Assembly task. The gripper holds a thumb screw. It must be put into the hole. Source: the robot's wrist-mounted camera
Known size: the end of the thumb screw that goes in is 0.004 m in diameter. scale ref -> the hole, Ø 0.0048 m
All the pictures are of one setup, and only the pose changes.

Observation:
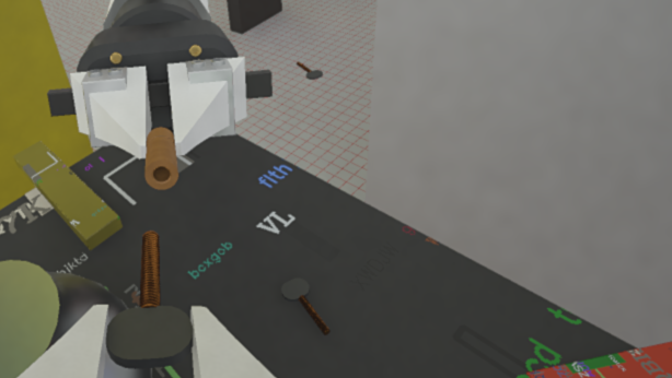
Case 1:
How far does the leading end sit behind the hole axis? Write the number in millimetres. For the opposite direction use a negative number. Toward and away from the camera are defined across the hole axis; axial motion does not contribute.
2
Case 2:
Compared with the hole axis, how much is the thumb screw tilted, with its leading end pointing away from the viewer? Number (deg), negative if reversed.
-2.1
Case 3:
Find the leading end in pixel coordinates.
(150, 237)
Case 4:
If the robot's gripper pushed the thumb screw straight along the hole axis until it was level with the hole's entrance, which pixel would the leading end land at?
(151, 180)
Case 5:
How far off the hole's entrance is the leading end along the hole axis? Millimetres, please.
26 mm

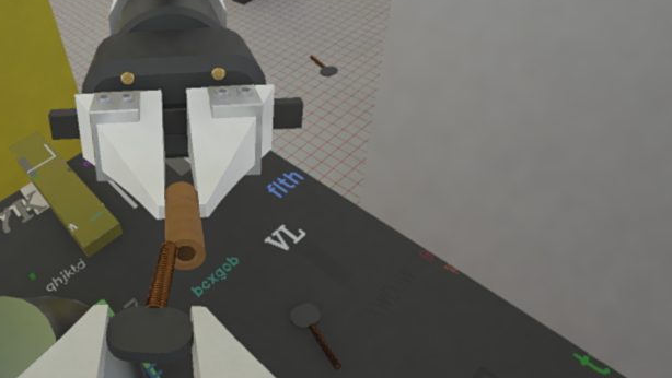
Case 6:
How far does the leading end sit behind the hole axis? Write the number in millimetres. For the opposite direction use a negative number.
-4
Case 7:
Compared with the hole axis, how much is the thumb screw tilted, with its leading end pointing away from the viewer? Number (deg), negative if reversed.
9.6
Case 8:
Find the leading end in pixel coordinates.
(169, 248)
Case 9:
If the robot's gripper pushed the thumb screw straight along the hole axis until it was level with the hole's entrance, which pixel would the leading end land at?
(169, 241)
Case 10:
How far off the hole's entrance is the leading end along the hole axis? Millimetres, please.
2 mm

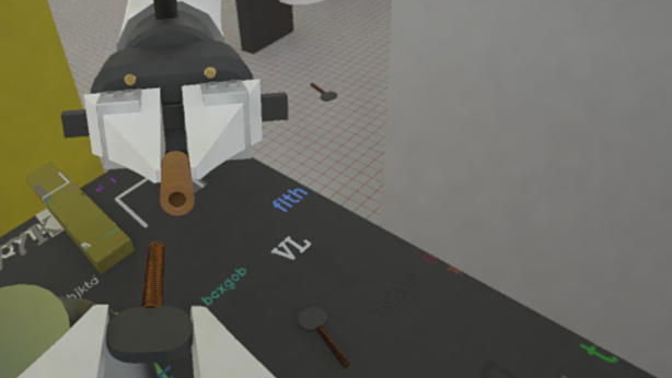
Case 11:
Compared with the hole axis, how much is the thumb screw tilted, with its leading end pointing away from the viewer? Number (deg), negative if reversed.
2.8
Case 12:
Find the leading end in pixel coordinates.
(156, 248)
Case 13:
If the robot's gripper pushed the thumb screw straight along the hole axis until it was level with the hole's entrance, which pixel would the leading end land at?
(158, 200)
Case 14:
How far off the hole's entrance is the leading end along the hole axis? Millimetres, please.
22 mm

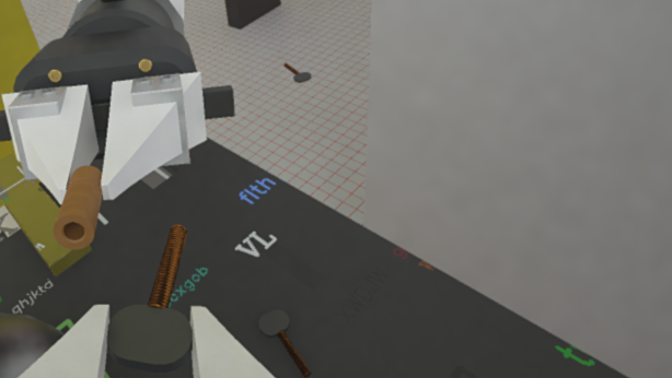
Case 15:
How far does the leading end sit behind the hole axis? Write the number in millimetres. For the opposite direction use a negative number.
-3
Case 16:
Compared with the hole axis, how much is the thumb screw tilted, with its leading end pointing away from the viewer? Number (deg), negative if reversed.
-9.5
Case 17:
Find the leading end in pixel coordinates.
(178, 230)
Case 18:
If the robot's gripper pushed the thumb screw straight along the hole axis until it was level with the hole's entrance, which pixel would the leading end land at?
(178, 229)
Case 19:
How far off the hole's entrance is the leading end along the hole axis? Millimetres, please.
1 mm

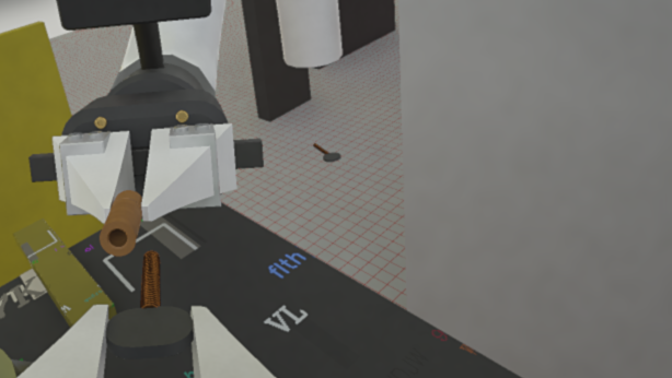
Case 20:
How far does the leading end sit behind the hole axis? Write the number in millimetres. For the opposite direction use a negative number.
-3
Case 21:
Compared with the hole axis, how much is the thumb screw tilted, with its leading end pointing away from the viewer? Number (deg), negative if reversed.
1.4
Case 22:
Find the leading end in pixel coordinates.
(151, 258)
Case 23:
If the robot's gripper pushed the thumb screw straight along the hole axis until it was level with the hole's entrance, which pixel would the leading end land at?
(154, 237)
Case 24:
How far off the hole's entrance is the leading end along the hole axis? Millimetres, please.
11 mm

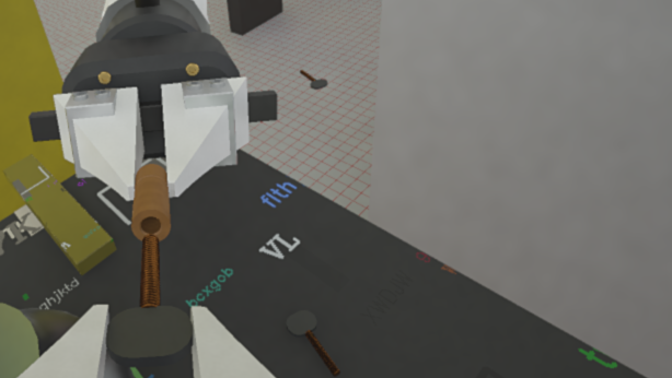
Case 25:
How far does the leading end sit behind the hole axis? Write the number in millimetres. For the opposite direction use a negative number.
0
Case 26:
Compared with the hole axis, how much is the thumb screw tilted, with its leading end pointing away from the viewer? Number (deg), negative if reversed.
0.0
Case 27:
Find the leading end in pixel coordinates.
(150, 240)
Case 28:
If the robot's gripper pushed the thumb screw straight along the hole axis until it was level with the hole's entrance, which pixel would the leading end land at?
(151, 226)
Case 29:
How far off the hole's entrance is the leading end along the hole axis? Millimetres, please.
5 mm

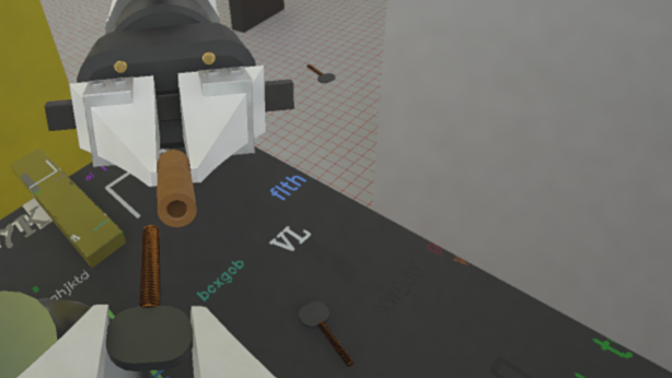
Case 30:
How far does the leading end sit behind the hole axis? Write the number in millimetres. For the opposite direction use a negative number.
1
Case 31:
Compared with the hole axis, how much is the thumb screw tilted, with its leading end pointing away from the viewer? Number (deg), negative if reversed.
-6.6
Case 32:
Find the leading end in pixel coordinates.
(151, 231)
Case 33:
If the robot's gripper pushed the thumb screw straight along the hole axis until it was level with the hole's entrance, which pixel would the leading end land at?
(151, 214)
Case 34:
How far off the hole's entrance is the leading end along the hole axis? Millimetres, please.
6 mm

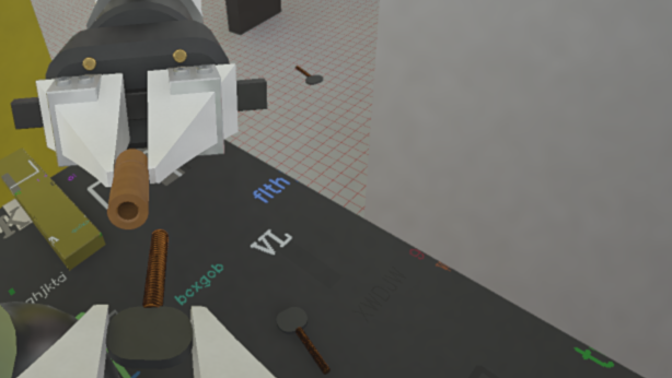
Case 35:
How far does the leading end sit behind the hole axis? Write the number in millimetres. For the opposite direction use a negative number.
5
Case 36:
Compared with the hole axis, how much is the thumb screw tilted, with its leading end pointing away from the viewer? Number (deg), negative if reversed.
-3.8
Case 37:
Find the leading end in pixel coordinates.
(160, 235)
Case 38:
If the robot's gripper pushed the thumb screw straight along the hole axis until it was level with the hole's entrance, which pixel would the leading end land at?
(160, 230)
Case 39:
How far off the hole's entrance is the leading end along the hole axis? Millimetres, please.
2 mm
